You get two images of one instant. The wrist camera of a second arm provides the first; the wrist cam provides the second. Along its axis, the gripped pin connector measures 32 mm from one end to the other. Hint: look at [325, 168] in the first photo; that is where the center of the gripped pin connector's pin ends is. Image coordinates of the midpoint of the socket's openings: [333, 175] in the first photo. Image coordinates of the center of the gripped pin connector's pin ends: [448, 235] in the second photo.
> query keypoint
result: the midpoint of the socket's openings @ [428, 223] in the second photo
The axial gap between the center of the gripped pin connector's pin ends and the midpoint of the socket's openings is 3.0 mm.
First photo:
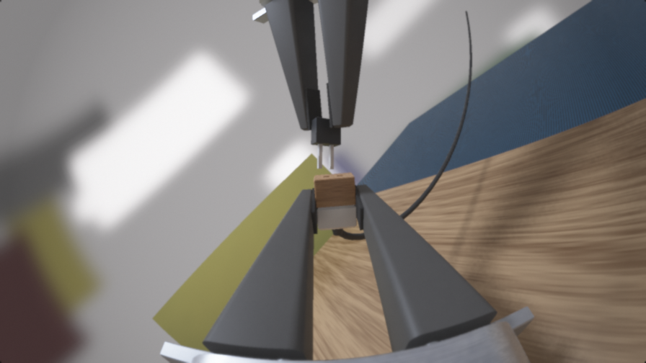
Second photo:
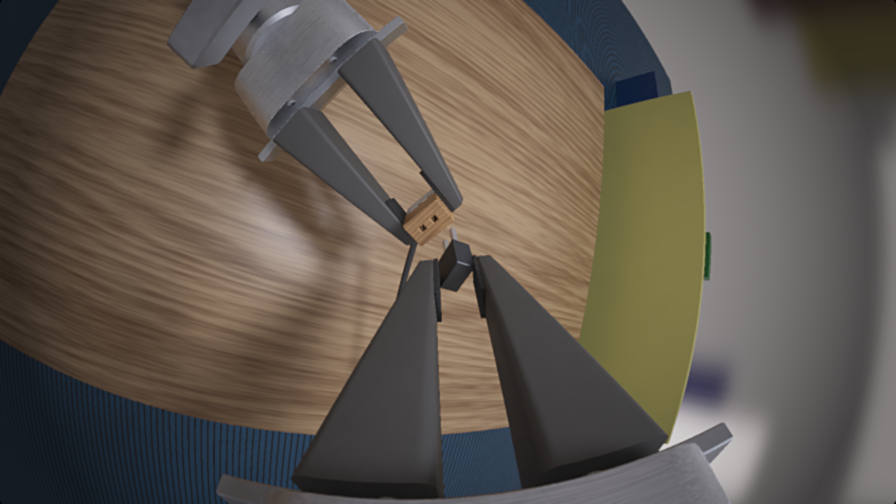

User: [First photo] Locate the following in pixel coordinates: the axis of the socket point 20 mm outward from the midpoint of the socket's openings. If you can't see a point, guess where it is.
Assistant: [331, 141]

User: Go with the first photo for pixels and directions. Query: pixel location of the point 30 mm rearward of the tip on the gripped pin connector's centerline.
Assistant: [326, 122]

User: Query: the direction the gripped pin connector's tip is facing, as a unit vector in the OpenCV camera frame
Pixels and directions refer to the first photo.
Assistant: [-0.01, 1.00, -0.03]

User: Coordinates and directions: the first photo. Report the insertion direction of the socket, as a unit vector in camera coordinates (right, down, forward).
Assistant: [0.08, 0.97, 0.21]

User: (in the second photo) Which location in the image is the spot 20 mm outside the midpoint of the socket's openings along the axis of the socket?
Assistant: [428, 238]

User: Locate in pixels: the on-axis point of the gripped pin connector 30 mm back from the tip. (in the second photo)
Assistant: [456, 275]

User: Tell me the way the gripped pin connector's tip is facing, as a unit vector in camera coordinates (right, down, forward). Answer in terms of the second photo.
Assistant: [-0.12, -0.63, 0.77]

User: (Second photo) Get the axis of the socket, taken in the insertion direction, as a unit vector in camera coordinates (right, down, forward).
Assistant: [-0.04, -0.43, 0.90]

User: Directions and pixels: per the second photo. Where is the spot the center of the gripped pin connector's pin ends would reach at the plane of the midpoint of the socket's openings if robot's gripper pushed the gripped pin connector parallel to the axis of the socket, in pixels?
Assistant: [448, 233]

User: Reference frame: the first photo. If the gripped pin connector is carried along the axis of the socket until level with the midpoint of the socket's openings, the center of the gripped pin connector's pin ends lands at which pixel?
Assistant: [325, 173]

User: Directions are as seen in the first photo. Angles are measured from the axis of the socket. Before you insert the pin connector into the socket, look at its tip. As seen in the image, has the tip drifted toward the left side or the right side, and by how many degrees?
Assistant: The left side, 5.2 degrees

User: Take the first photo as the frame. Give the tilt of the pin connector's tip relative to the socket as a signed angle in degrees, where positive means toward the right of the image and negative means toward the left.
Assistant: -5.2°

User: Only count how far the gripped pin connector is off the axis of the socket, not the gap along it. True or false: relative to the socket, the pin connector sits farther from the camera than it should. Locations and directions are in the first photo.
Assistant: True

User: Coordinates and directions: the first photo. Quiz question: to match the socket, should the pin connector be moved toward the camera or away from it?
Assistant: Toward it

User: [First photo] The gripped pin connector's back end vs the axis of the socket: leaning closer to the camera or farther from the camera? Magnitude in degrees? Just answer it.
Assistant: farther, 13.7°

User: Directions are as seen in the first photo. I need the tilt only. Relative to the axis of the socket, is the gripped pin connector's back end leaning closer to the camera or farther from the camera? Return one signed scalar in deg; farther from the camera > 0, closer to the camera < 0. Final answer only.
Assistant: 13.7

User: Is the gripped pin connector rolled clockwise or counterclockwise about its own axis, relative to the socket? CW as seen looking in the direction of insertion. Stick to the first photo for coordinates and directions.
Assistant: counterclockwise

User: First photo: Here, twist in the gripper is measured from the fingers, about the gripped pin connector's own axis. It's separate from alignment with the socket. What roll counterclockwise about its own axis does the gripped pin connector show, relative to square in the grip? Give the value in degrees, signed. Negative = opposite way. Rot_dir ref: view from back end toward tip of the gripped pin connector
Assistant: -30.7

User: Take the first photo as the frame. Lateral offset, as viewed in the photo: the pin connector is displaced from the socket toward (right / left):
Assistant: Left

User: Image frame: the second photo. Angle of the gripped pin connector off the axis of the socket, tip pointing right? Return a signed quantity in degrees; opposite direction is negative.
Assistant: -3.9
